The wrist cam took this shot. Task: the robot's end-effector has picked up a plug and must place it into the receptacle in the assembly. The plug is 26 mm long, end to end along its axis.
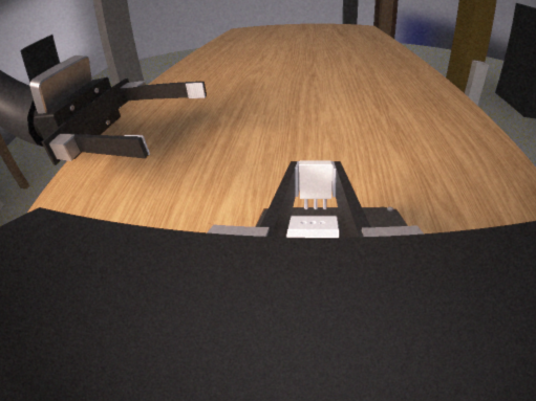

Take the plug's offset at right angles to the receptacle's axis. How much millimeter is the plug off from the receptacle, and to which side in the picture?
1 mm to the right
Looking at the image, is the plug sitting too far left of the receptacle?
No
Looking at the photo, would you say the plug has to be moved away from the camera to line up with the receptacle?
No
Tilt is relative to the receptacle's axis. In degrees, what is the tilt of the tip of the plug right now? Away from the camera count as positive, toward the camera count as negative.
+6°
